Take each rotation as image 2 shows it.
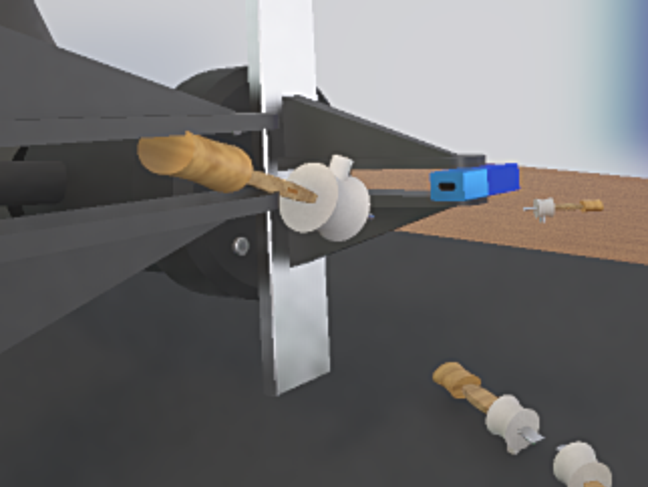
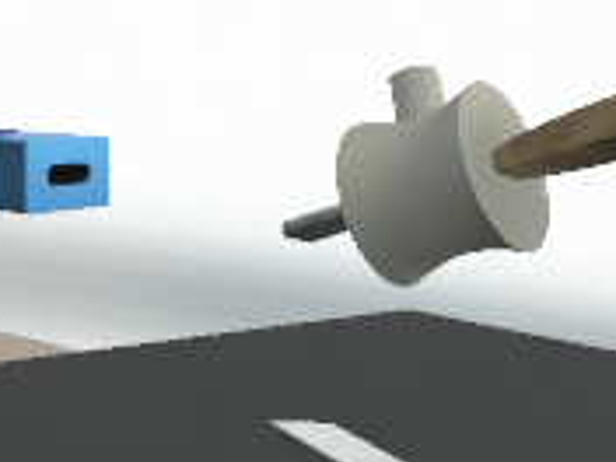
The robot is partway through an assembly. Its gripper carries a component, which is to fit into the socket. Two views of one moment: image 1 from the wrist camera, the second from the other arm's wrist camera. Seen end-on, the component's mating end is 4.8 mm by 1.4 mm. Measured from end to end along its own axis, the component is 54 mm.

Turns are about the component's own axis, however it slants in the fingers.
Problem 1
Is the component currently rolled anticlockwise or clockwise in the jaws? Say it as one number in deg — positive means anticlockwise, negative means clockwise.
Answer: -11
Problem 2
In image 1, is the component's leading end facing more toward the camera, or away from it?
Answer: away
